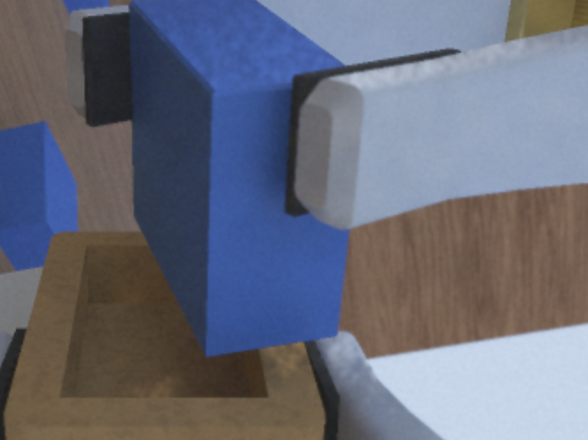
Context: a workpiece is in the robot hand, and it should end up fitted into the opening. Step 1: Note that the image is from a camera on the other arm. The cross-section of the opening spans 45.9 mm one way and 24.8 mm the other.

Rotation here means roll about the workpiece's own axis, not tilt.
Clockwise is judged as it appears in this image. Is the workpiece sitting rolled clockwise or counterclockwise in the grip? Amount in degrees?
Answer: clockwise, 20 deg
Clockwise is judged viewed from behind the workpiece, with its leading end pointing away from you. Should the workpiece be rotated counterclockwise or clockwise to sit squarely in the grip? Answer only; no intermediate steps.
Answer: counterclockwise
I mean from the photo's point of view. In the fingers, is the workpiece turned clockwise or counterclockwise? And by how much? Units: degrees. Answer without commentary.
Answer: clockwise, 20 deg
